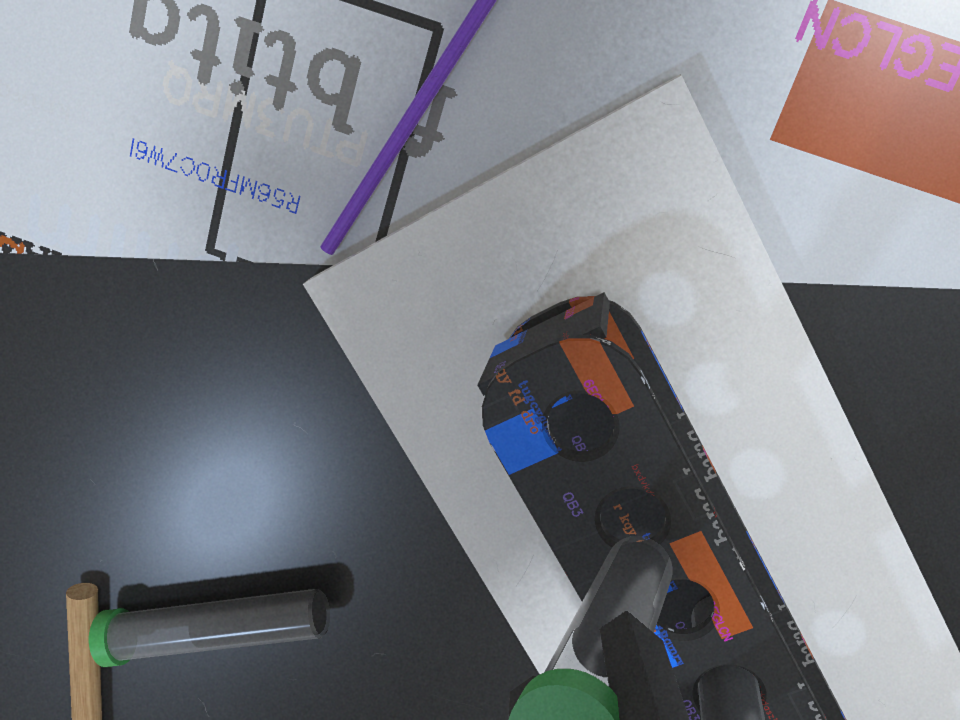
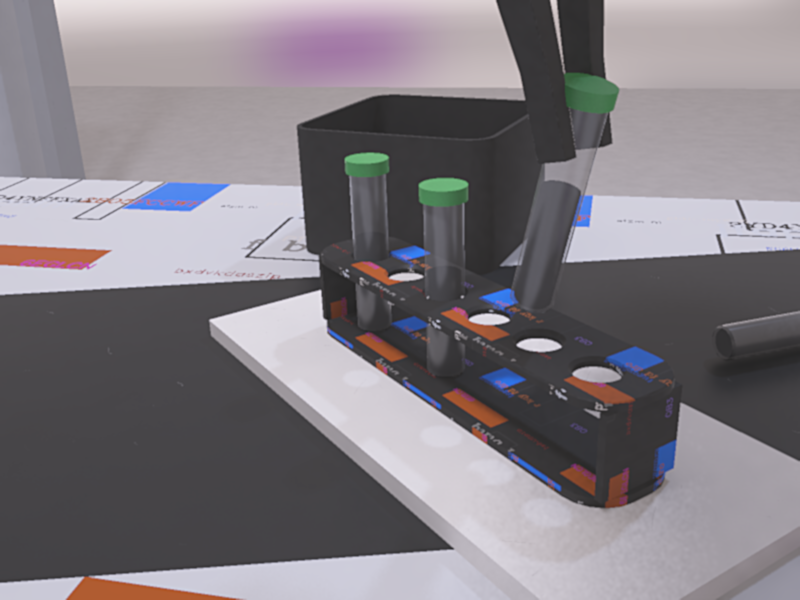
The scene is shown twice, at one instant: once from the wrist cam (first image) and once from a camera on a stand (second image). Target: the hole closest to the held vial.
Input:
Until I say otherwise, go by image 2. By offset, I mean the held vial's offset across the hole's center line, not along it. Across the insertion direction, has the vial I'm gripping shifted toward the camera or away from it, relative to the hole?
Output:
It has shifted away from the camera.
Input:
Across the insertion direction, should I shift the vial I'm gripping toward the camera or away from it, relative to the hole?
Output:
I should shift it toward the camera.
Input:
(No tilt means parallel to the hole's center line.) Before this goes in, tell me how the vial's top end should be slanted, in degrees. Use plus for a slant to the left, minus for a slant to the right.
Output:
+11°
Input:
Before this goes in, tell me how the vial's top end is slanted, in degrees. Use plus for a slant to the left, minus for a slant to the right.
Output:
-11°
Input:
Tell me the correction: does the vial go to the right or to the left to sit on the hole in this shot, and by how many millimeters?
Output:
To the right, 3.0 millimeters
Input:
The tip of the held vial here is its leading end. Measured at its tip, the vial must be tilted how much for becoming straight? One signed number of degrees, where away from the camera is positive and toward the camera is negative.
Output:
-8°
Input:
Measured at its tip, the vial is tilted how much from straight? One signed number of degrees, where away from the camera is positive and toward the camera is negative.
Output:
+8°
